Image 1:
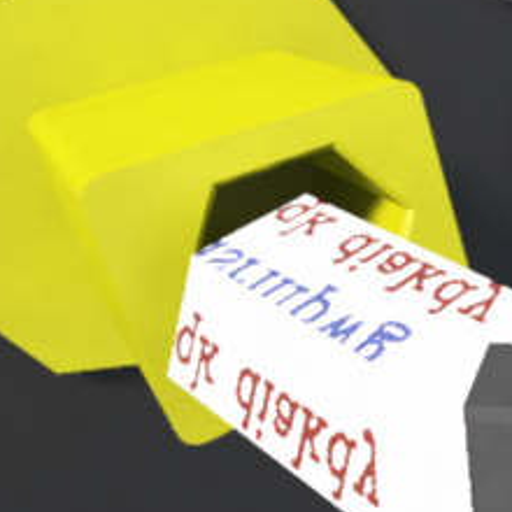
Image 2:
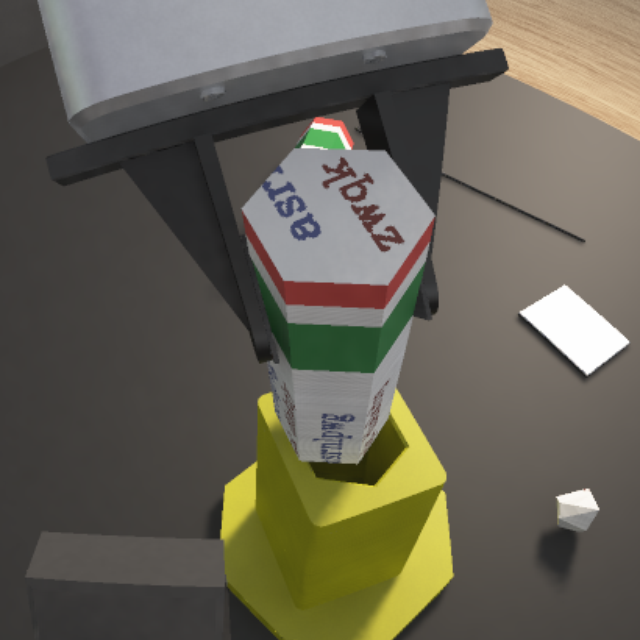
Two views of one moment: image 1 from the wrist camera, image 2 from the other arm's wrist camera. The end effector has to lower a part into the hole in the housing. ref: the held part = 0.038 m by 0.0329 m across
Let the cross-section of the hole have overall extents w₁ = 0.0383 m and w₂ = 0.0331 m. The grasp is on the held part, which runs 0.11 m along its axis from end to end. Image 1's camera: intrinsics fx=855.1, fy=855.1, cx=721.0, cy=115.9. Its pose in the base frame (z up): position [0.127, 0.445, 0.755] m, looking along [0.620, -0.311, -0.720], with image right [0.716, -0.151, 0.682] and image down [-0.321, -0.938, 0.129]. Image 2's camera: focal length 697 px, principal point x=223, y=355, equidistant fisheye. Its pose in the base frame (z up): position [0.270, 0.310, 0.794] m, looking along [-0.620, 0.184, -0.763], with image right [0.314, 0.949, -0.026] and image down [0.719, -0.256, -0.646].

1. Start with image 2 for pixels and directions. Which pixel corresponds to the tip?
x=331, y=415

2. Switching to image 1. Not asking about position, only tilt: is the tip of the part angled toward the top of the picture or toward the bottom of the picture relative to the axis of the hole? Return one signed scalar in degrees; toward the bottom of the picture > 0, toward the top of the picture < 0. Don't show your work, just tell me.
-7

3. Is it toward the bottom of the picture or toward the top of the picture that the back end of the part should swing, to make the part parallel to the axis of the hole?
up

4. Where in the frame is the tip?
x=283, y=303

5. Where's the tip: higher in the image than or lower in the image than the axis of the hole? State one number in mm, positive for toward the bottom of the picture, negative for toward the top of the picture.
+5.9

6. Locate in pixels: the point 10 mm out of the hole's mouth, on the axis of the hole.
x=327, y=267

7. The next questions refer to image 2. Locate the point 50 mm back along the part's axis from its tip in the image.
x=334, y=348

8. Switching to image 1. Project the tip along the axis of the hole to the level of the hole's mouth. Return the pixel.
x=272, y=294

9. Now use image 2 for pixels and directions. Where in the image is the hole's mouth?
x=350, y=438

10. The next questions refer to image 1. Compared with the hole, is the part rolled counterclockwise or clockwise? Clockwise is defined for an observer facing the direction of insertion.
counterclockwise

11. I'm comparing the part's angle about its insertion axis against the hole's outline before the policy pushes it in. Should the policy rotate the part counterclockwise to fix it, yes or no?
No.

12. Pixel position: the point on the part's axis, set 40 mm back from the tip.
x=439, y=396

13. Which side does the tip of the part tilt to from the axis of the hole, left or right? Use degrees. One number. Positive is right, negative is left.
-13

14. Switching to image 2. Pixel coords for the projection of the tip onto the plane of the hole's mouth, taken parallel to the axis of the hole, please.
x=329, y=425

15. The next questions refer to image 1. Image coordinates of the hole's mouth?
x=307, y=253

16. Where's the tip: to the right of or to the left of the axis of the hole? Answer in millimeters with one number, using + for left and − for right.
+6.2
